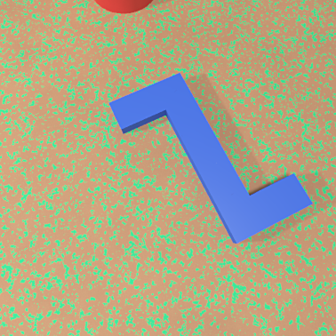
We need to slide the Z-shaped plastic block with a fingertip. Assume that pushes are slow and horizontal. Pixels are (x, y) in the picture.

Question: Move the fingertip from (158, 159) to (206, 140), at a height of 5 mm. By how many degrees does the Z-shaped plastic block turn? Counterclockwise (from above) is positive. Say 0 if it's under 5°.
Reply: -13
